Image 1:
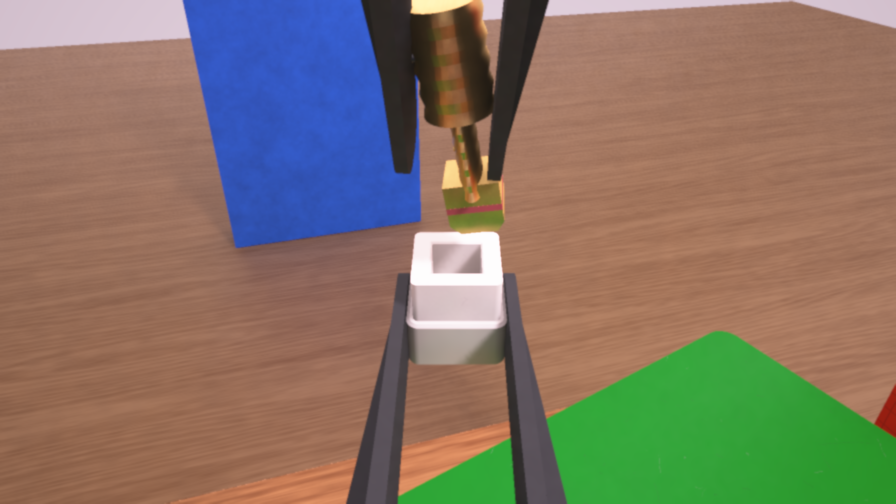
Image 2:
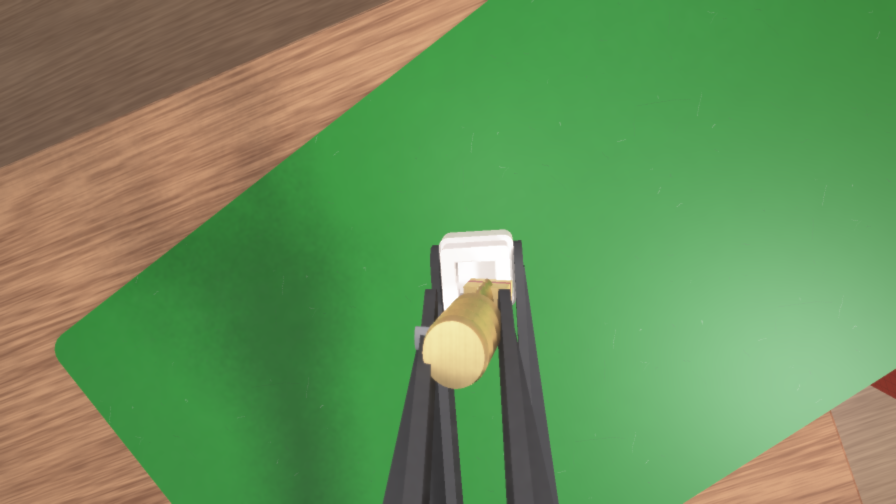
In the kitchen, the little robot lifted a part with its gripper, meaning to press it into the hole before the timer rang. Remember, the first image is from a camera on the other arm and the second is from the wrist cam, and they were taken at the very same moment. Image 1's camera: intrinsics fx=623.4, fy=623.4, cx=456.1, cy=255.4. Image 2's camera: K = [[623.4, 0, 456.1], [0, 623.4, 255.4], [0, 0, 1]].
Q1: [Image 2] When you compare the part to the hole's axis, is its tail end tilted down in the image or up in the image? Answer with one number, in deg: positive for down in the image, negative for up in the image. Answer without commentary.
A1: 1

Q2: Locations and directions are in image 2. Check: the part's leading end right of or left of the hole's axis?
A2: right

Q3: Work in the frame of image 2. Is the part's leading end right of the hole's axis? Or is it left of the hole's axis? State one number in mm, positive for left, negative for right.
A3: -5.3

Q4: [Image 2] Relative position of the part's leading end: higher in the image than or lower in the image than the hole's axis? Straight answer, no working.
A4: lower

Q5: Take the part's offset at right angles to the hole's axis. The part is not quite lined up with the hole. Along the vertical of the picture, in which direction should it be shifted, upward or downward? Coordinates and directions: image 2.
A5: Upward

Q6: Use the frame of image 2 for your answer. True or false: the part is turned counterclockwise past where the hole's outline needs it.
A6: False

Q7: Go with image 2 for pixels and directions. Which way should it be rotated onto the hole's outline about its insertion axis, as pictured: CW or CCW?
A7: CCW

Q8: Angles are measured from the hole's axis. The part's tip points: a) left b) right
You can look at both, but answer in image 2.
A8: b

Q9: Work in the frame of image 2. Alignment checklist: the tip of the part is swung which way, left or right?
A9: right
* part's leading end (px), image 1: (480, 222)
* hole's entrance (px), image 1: (456, 257)
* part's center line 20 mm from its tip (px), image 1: (465, 140)
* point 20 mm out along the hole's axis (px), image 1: (456, 181)
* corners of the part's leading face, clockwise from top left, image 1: (463, 214), (498, 210), (498, 231), (461, 234)
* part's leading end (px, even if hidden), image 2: (493, 296)
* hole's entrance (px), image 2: (476, 281)
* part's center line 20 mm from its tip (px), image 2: (479, 317)
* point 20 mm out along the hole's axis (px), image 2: (473, 297)
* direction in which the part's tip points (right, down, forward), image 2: [0.23, -0.20, 0.95]
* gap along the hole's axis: 11.0 mm
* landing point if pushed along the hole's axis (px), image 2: (494, 286)
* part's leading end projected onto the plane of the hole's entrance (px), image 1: (479, 262)

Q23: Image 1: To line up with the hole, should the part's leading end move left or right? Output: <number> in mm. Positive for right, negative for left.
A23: -5.2

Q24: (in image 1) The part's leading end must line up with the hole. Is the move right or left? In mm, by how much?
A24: 5.2 mm left

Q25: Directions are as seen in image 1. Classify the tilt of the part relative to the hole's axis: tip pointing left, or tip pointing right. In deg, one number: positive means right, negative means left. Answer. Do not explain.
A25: 10

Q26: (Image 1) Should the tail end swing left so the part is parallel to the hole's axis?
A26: no
